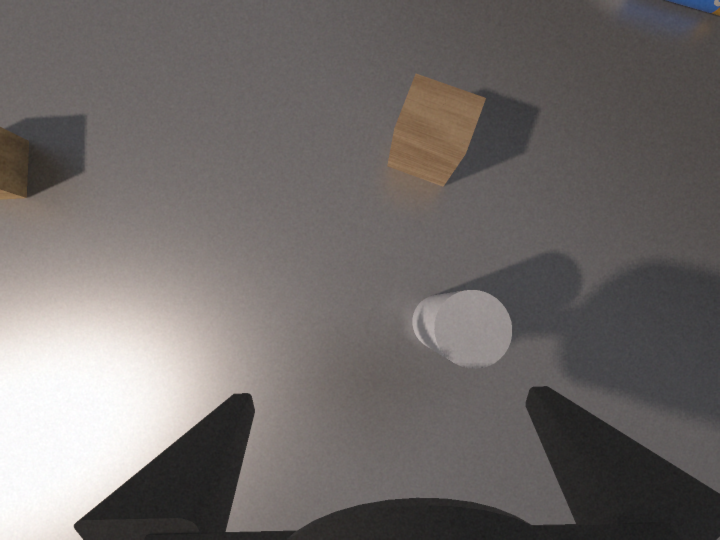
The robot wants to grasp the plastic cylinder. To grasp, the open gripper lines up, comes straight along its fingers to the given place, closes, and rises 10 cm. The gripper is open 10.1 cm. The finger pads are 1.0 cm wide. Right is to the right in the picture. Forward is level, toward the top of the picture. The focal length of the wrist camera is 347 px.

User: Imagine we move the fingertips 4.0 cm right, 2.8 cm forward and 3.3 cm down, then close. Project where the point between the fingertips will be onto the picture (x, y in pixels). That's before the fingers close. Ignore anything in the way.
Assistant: (468, 318)

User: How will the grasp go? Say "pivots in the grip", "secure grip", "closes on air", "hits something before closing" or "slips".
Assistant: secure grip

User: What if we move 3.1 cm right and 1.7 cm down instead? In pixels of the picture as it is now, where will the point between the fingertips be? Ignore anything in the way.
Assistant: (460, 388)

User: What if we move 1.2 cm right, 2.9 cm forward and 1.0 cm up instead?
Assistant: (426, 321)

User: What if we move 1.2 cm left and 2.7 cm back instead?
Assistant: (358, 477)

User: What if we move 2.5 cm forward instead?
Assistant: (389, 331)

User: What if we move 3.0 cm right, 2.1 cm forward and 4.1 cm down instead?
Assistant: (442, 333)

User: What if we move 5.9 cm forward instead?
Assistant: (388, 241)
